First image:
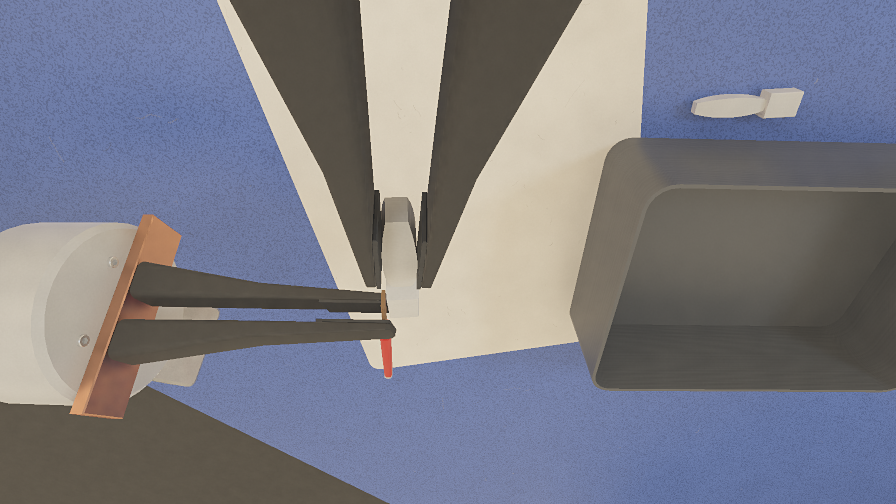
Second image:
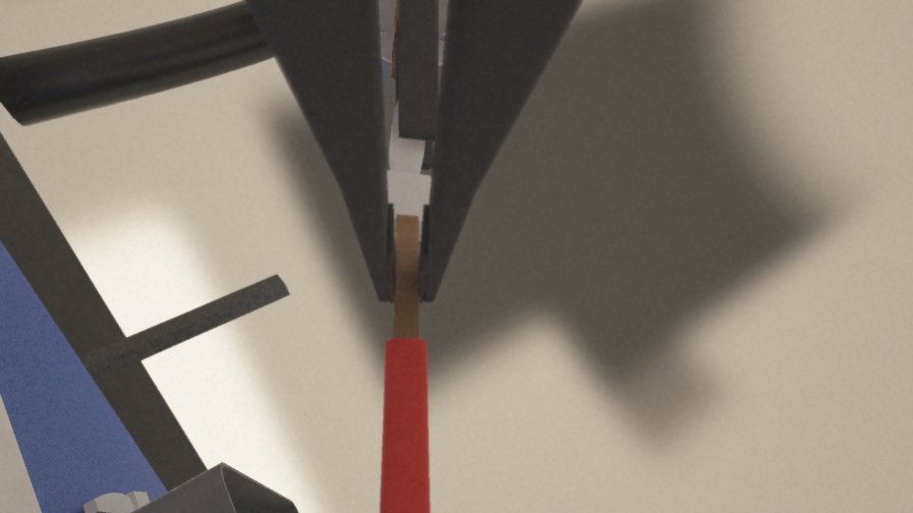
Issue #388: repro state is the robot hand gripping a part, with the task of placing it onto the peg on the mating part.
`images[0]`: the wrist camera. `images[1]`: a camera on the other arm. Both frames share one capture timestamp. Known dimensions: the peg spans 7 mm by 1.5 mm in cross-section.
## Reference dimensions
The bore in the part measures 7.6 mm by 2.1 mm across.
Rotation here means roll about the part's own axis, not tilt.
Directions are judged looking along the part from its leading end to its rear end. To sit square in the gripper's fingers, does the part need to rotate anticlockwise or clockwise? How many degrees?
anticlockwise, 3 degrees

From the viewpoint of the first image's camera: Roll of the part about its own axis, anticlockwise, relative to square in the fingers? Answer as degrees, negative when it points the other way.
3

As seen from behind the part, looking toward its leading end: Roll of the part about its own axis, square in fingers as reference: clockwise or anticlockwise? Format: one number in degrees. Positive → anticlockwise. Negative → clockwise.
3
